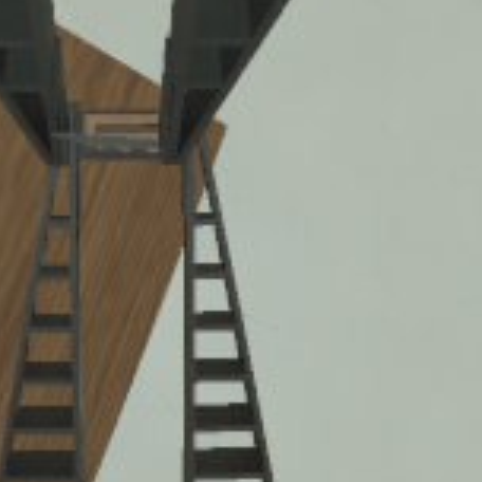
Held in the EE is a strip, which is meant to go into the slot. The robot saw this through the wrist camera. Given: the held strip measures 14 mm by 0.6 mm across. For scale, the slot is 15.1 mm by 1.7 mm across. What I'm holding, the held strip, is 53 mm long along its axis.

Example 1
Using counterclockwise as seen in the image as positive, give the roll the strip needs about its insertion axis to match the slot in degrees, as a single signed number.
4

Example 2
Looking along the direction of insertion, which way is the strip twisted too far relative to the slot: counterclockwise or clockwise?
clockwise

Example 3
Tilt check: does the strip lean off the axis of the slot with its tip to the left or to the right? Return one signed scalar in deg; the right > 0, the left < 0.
6

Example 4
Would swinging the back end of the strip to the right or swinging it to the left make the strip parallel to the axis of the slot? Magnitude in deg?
6° right

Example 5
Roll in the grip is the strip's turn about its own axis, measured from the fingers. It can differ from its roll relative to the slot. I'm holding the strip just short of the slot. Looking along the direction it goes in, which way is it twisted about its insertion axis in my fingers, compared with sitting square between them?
Clockwise

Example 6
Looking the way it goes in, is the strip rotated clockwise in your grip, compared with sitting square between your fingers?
Yes

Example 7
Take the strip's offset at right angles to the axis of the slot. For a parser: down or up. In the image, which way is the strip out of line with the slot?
down

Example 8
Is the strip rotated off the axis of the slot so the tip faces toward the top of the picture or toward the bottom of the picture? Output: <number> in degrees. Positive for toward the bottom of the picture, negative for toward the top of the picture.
-3

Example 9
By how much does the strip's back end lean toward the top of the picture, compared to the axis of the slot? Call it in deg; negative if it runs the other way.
-3

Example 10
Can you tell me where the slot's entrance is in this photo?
(131, 128)

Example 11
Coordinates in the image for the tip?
(135, 149)

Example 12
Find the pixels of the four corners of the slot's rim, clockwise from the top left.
(95, 124), (167, 124), (167, 132), (95, 133)

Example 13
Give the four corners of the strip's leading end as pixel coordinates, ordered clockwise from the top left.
(100, 145), (171, 149), (171, 152), (100, 148)

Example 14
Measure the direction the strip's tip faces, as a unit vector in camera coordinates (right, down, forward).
[0.10, 0.03, 0.99]

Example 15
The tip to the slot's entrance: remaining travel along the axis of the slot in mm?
Unclear from nearly end-on: about 0 to 21 mm. A look from the side would help.

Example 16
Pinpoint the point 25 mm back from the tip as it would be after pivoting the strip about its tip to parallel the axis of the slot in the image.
(138, 135)
